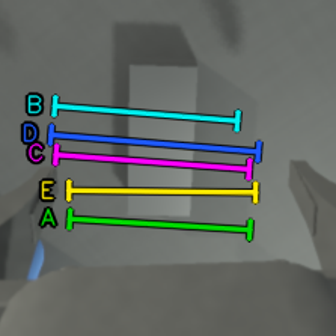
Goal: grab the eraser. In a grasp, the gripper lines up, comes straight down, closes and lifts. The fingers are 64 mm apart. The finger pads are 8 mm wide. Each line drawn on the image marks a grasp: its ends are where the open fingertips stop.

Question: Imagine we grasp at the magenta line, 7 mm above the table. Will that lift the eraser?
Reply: Yes.
